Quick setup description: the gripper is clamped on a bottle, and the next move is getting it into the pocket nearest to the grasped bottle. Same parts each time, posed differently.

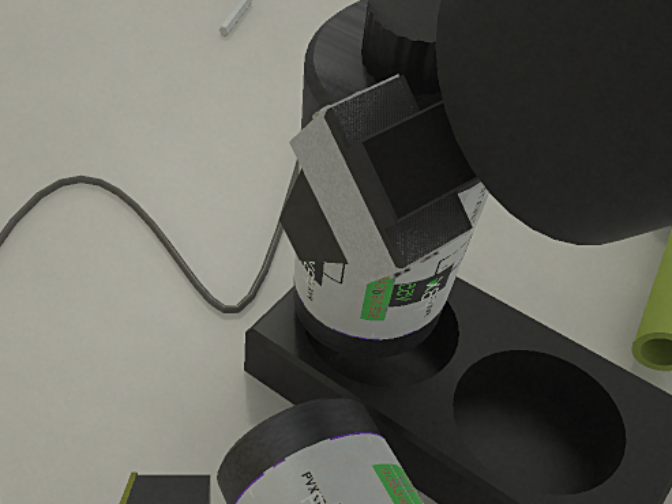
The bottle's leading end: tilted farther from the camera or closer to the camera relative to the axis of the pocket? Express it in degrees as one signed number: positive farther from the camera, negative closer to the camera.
7

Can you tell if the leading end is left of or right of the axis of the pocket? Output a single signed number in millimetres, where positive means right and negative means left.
-6.9
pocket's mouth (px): x=380, y=322

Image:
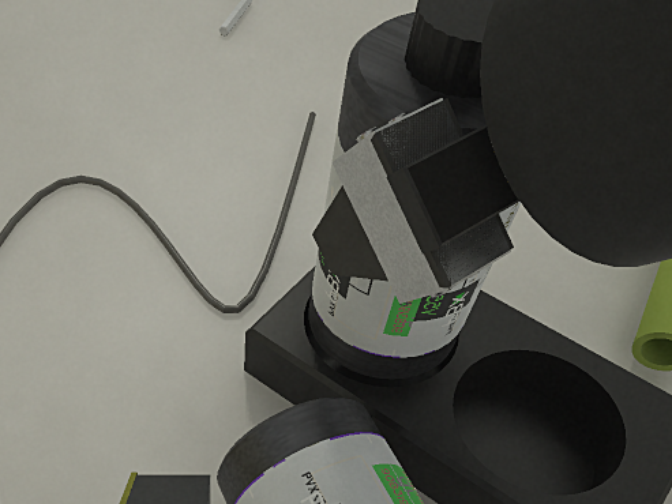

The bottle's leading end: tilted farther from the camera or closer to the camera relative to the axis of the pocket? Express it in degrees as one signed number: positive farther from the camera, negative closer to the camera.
0

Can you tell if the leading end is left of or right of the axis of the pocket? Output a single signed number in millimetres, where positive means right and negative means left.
0.0
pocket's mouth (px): x=380, y=322
